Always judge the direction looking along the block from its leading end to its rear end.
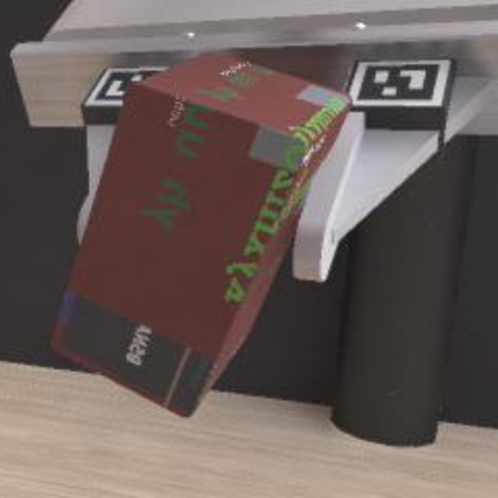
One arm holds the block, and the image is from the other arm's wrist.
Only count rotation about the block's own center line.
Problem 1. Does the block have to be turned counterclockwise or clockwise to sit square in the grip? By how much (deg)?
counterclockwise, 18°
